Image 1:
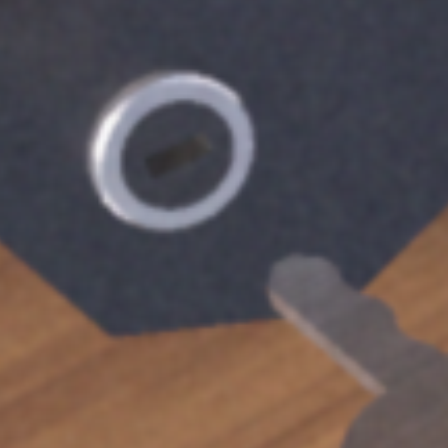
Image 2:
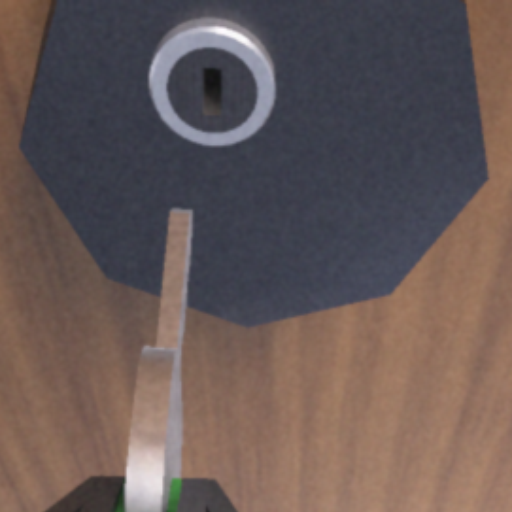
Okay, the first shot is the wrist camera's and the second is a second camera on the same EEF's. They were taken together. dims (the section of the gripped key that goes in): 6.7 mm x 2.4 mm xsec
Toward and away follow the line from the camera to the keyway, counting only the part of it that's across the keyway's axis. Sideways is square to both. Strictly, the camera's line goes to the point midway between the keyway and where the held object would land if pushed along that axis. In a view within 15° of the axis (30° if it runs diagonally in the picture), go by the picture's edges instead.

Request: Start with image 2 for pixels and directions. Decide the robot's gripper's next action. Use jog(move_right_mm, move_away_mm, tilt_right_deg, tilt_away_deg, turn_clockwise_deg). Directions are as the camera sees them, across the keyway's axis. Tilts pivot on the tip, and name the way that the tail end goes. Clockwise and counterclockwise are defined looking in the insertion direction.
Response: jog(2.8, -0.5, 1, -3, 0)
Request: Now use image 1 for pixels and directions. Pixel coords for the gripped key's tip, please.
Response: [285, 269]
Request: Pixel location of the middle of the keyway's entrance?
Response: [178, 155]
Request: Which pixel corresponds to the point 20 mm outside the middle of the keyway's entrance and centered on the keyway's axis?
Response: [257, 229]
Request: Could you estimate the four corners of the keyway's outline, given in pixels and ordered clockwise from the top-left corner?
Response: [143, 158], [204, 132], [211, 152], [151, 179]
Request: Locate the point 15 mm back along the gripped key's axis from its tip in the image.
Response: [363, 333]
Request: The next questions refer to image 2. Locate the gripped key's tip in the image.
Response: [182, 215]
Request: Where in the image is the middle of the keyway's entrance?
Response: [212, 92]
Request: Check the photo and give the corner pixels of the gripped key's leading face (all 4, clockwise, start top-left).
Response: [172, 208], [191, 210], [191, 222], [173, 221]
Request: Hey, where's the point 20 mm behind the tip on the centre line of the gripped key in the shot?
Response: [170, 342]
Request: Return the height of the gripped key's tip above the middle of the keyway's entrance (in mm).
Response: 24.3
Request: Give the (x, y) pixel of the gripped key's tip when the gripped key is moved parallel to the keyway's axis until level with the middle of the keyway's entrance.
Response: [192, 92]
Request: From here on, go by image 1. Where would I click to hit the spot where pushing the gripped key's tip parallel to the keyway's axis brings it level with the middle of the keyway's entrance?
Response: [188, 176]
